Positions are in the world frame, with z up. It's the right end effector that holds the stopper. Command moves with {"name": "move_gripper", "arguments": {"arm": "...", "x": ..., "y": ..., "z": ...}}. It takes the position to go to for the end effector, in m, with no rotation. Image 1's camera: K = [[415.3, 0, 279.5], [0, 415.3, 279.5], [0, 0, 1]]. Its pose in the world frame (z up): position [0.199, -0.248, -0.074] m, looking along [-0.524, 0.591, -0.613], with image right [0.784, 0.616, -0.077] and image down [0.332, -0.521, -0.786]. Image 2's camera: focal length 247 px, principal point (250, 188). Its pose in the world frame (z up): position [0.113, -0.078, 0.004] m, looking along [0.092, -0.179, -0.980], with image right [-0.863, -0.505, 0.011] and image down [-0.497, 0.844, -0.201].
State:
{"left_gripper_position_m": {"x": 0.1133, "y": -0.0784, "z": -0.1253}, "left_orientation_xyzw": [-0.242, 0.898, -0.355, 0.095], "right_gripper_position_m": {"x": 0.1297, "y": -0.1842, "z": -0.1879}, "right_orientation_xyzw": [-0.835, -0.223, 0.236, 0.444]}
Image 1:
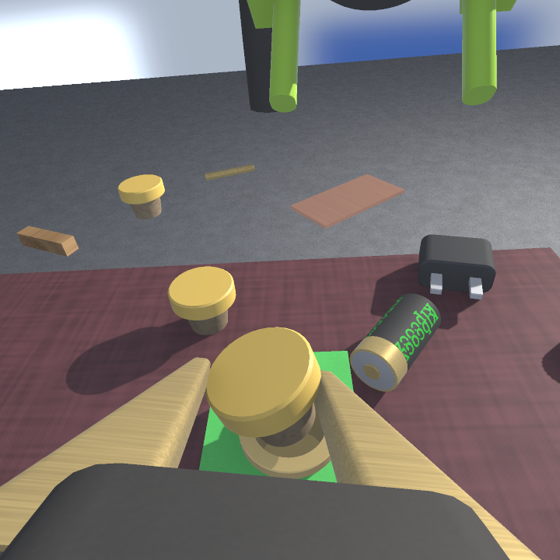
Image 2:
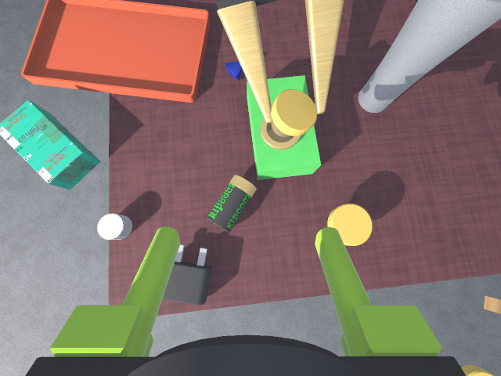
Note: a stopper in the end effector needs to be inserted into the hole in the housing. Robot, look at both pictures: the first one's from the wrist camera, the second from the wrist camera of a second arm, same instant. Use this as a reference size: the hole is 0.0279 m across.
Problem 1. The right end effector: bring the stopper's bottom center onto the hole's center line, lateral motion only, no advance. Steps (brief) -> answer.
Now at {"x": 0.1297, "y": -0.1842, "z": -0.1879}
Move by {"x": 0.0004, "y": 0.0013, "z": 0.0000}
x: 0.1297 + 0.0004 = 0.1301
y: -0.1842 + 0.0013 = -0.1829
z: -0.1879 + 0.0000 = -0.1879
Answer: {"name": "move_gripper", "arguments": {"arm": "right", "x": 0.1301, "y": -0.1829, "z": -0.1879}}
